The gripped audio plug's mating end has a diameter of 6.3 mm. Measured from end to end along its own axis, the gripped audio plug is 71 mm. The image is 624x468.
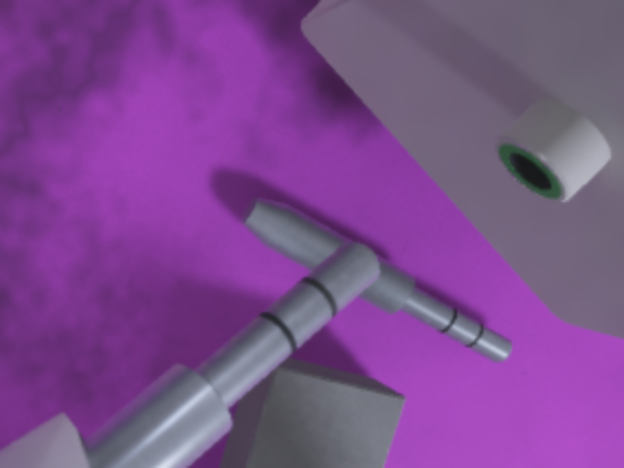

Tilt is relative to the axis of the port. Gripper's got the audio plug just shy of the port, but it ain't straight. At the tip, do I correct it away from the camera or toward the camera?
Toward
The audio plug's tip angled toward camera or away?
away
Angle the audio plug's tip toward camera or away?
toward
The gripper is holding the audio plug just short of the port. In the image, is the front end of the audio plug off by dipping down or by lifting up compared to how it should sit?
down
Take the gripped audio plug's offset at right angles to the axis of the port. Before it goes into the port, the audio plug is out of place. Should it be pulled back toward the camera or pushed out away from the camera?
Pushed out
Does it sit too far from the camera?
No.
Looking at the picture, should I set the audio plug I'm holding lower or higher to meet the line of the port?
lower
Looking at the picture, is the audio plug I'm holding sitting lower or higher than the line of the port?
higher
